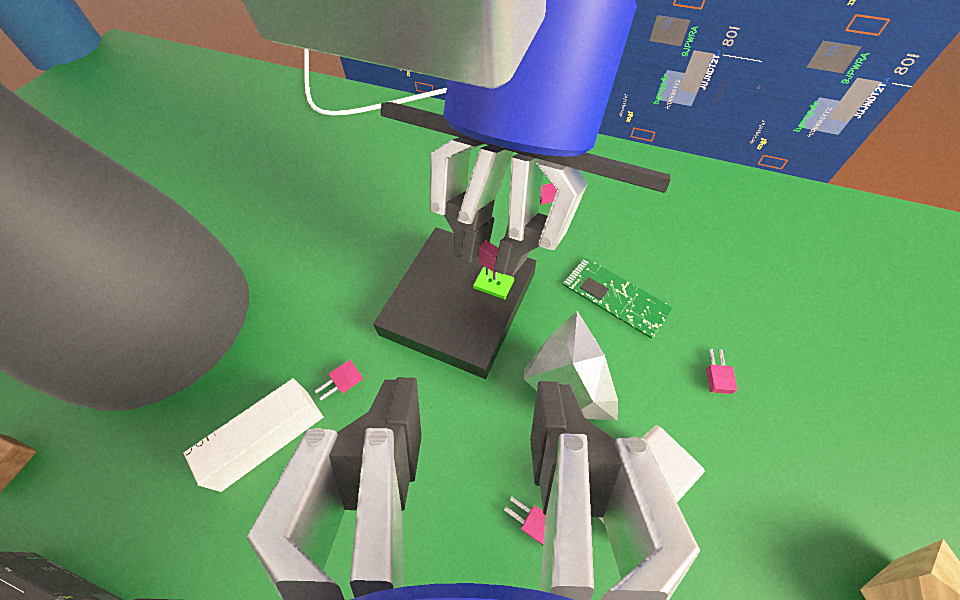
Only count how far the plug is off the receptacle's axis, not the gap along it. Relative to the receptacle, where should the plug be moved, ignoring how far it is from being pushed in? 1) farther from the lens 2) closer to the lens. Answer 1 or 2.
1
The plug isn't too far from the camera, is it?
No, it isn't.
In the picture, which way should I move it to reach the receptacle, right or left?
right
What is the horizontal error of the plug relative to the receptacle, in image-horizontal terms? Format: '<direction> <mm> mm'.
left 1.6 mm
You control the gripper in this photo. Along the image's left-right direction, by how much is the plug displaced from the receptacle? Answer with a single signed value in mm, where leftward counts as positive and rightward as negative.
+1.6 mm
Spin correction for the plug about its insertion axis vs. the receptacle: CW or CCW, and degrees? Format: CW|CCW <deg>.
CCW 15.9
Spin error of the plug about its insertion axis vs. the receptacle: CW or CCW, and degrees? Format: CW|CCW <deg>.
CW 15.9
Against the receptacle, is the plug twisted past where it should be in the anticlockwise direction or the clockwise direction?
clockwise
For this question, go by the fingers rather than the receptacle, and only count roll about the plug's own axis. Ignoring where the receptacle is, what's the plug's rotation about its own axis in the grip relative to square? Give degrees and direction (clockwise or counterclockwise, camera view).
15.9° clockwise
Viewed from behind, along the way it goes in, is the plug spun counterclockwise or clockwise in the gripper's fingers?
clockwise
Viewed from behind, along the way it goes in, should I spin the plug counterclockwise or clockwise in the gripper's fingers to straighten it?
counterclockwise
